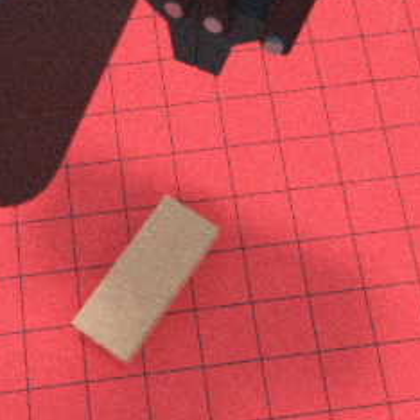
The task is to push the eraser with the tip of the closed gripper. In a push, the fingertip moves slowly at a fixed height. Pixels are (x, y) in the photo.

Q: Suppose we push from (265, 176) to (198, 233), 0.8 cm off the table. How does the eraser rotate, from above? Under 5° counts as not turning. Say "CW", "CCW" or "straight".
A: straight
